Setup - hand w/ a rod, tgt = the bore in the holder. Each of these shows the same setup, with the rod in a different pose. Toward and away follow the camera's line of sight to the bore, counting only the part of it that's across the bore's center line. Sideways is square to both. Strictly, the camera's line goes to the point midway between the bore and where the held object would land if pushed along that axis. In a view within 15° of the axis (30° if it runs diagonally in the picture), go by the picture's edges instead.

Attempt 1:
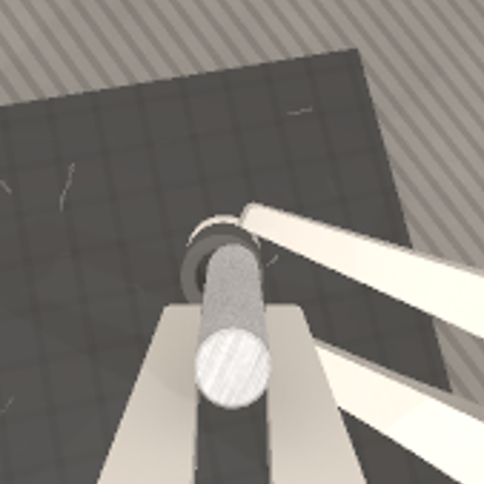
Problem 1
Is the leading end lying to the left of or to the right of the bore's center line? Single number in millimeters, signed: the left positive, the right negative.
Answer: -1.9
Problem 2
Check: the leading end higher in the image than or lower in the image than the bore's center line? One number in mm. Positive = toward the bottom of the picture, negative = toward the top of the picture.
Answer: -1.8
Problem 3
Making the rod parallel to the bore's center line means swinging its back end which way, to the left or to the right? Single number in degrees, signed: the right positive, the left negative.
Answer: 0
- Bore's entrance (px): (222, 276)
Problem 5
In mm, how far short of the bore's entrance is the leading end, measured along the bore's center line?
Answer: Can't tell exactly when looking along the axis: roughly 0 to 9 mm. A side view would settle it.

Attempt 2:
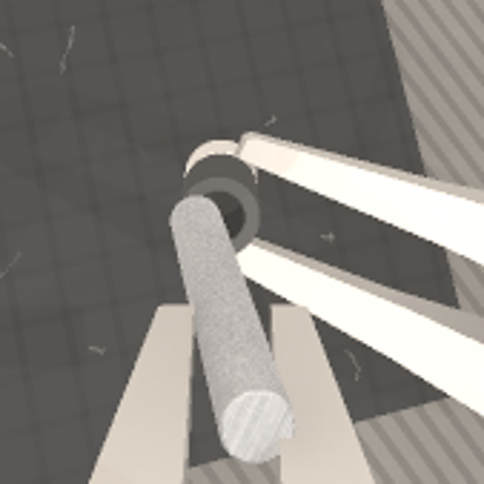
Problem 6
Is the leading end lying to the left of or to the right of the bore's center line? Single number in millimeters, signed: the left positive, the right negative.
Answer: 3.9
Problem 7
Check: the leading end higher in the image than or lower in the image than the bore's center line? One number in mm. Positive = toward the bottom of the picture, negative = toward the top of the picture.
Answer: -1.7
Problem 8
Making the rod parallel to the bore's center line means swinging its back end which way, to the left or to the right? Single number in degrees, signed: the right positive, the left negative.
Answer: -7
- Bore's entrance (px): (218, 217)
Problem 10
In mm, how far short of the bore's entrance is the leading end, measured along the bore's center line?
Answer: Can't tell exactly when looking along the axis: roughly 0 to 12 mm. A side view would settle it.

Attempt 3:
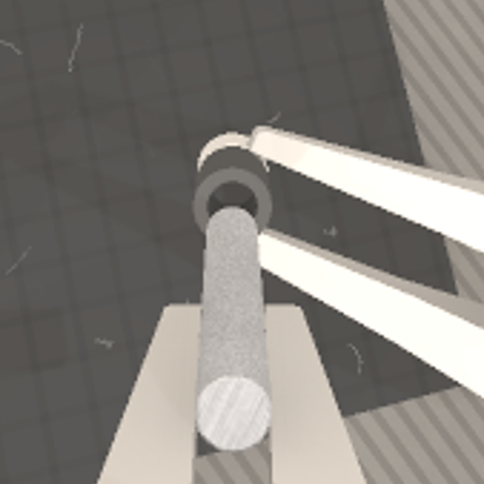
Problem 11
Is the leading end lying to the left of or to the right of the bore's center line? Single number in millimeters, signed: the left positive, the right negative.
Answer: 0.1
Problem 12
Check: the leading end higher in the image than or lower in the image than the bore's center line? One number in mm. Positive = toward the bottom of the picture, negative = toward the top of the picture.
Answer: 0.0
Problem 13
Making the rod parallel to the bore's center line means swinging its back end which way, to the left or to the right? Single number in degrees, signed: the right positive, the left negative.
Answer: 0
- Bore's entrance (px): (232, 206)
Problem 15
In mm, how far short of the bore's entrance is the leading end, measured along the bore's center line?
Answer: Can't tell exactly when looking along the axis: roughly 0 to 22 mm. A side view would settle it.

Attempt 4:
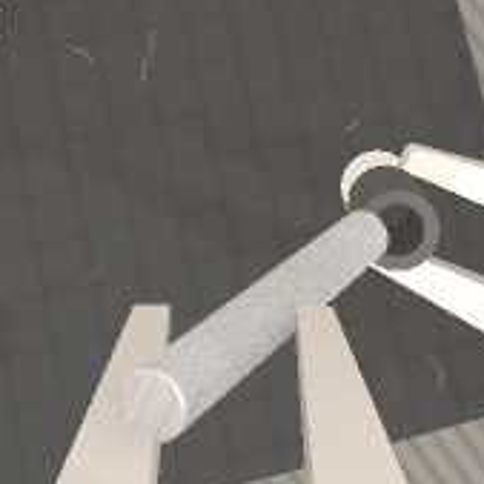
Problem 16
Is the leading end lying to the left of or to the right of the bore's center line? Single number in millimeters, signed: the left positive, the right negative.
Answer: 5.9
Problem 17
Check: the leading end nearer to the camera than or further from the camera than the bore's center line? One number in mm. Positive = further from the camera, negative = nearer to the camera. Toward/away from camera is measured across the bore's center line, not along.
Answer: -4.3
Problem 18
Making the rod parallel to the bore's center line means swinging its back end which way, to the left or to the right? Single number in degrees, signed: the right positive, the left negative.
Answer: 22
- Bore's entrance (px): (398, 230)
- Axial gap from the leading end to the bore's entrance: 9.3 mm

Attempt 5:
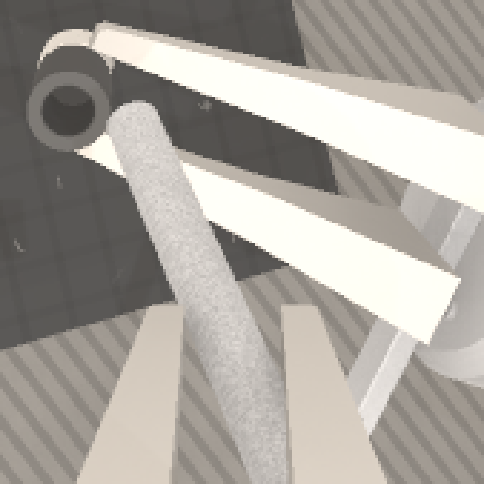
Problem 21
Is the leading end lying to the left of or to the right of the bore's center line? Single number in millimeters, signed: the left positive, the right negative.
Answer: -11.0
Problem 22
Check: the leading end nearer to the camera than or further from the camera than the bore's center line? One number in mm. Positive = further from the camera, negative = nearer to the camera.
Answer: -3.8
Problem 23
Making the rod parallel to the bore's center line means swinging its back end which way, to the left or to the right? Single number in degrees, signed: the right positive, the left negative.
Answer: -18
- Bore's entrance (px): (68, 111)
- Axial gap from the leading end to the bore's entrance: 15.7 mm

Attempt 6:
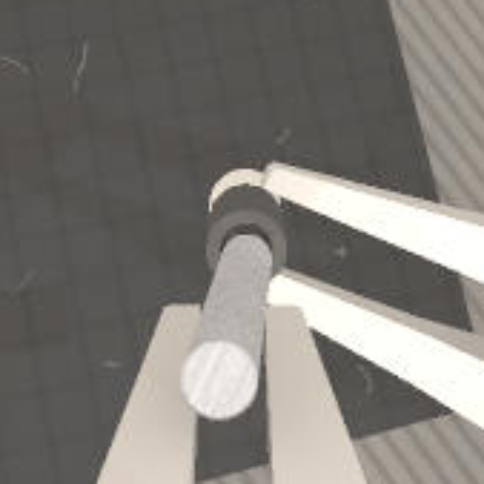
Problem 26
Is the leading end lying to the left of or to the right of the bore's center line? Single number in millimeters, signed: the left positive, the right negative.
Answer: 0.0
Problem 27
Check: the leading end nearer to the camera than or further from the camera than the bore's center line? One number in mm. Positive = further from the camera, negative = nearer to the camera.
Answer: -1.5
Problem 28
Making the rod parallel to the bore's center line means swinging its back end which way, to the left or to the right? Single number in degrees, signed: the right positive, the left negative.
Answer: 3
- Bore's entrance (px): (246, 249)
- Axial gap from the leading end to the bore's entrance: 11.3 mm

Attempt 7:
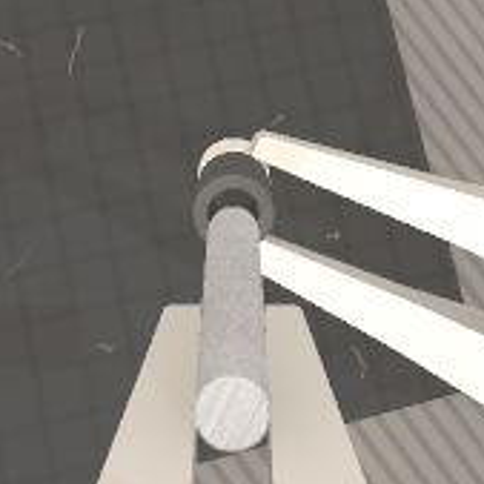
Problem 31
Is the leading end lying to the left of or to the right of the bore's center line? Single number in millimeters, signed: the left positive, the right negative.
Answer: 0.0
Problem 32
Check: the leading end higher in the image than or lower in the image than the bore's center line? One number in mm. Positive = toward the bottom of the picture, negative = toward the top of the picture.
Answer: 0.0
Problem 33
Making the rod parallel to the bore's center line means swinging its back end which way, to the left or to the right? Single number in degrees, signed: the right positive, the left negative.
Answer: 0
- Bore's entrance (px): (233, 214)
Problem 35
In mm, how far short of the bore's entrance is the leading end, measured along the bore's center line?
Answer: Can't tell exactly when looking along the axis: roughly 0 to 16 mm. A side view would settle it.

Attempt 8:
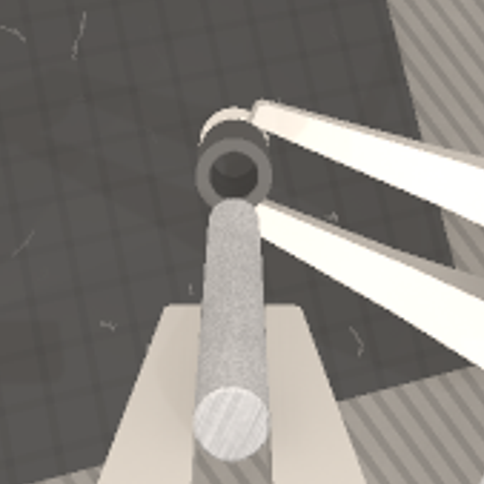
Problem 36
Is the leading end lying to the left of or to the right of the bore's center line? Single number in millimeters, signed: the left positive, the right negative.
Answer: 0.0
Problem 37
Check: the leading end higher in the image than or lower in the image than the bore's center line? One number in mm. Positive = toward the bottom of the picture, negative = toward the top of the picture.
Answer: 2.8
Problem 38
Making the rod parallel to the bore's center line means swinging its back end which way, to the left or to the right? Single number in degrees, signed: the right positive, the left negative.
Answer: 0
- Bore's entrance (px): (233, 176)
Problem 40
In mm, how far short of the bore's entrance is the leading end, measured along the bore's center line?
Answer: Can't tell exactly when looking along the axis: roughly 2 to 28 mm. A side view would settle it.
